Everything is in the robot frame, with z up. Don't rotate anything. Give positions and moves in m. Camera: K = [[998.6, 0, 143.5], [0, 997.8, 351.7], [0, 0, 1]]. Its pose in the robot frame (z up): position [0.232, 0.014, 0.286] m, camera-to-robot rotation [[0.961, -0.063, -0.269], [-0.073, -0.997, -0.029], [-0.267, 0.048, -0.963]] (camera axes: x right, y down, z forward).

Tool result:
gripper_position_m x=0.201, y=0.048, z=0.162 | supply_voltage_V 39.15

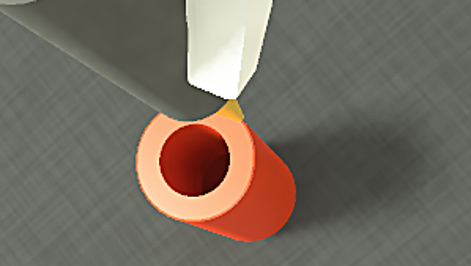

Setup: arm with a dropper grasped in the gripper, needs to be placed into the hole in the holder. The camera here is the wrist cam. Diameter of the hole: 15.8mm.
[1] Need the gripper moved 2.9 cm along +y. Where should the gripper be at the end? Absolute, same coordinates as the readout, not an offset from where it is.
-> x=0.201, y=0.077, z=0.162
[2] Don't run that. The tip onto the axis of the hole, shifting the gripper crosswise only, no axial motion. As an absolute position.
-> x=0.187, y=0.044, z=0.162
